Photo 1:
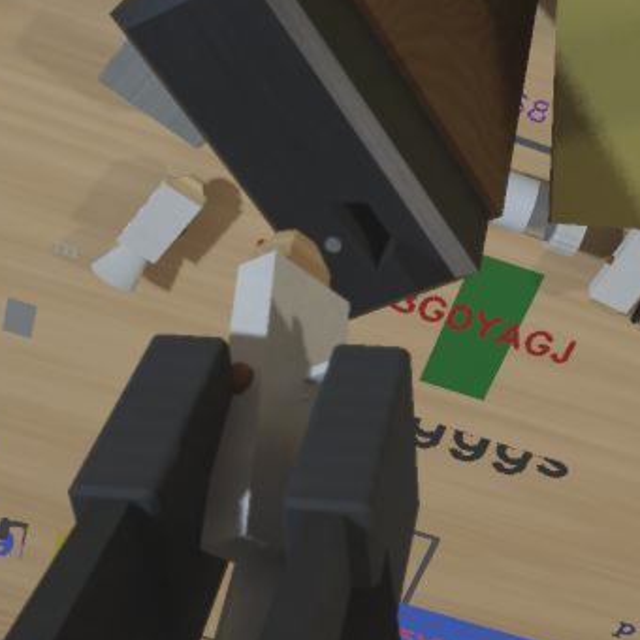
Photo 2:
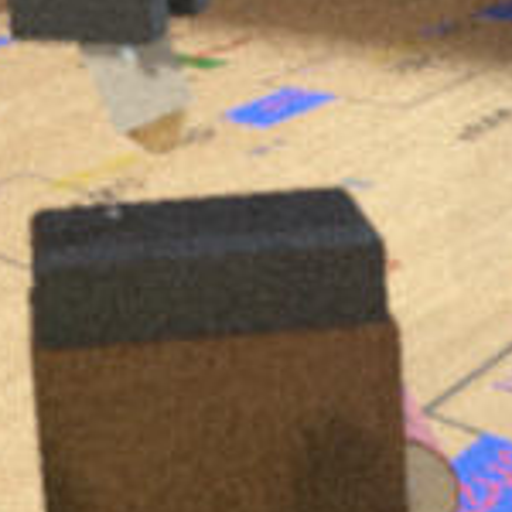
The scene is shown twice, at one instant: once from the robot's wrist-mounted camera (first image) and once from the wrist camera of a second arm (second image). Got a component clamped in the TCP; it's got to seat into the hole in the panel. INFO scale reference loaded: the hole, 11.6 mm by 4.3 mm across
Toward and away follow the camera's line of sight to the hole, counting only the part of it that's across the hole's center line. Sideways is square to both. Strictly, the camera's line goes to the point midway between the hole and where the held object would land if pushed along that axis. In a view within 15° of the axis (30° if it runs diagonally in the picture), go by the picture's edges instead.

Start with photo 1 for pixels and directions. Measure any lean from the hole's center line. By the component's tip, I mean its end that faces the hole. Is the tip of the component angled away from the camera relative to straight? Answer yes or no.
no
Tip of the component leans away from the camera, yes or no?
No
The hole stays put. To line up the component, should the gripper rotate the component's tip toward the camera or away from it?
Rotate the tip 12° away from the camera.
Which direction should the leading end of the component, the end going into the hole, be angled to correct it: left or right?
right
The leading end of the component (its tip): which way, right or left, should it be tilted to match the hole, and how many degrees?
Right, 15°
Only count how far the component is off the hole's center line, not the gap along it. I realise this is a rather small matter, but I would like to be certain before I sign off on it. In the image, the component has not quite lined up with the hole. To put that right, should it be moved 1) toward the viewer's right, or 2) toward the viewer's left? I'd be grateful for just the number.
1
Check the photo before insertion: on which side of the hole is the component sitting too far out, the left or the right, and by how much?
The left, 7 mm
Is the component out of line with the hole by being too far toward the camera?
Yes
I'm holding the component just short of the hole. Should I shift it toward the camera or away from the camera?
I should shift it away from the camera.
